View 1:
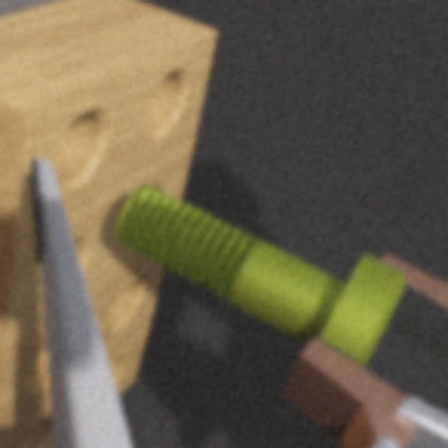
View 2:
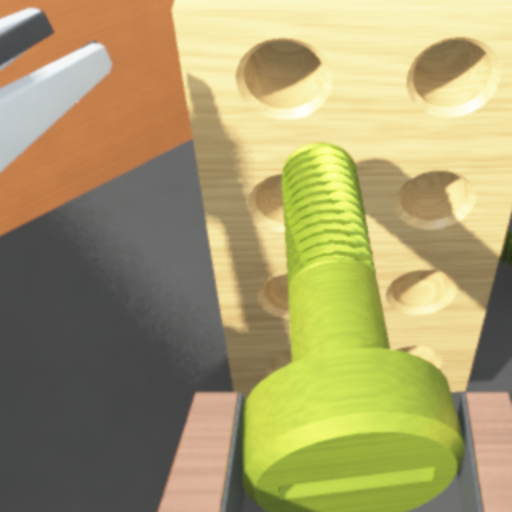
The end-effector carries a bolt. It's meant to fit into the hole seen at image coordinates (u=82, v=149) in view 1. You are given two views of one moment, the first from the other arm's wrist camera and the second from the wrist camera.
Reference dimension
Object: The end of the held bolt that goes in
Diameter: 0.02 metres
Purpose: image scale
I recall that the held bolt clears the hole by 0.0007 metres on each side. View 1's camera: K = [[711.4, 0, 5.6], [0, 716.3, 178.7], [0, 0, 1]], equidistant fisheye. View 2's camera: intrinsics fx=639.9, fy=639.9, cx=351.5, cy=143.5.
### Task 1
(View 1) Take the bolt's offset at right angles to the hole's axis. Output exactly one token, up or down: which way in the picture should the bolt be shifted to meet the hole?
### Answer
up
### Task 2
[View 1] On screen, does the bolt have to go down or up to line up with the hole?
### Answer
Up
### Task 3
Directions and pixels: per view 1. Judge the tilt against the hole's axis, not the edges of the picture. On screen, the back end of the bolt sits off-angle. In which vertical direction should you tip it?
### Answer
Down
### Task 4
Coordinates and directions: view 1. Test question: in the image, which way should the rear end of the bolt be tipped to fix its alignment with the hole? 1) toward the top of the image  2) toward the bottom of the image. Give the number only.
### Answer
2
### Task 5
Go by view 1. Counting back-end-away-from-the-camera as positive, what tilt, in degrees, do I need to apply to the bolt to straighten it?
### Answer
-3 degrees
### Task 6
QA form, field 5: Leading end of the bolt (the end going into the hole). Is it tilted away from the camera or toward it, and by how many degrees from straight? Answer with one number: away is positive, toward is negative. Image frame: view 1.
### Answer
-3°
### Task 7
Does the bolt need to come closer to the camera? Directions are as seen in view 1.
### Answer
Yes.
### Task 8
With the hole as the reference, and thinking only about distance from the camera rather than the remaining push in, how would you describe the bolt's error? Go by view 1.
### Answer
Further from the camera than the target
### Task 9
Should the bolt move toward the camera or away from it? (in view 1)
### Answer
toward
